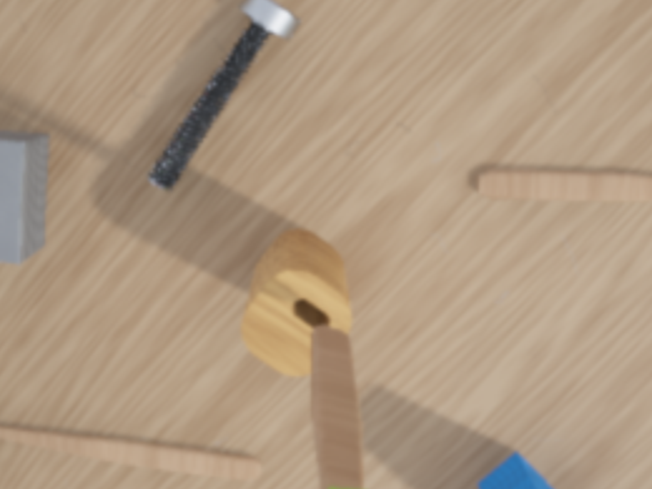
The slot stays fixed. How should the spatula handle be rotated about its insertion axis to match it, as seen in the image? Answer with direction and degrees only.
clockwise 21 degrees

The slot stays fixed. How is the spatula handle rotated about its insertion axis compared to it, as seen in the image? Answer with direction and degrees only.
counterclockwise 21 degrees

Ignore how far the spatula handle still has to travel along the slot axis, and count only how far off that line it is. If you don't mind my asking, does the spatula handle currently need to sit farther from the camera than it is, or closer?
closer

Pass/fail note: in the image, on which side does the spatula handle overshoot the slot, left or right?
Right

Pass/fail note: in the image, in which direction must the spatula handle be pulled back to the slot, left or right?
Left

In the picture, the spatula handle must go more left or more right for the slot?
More left
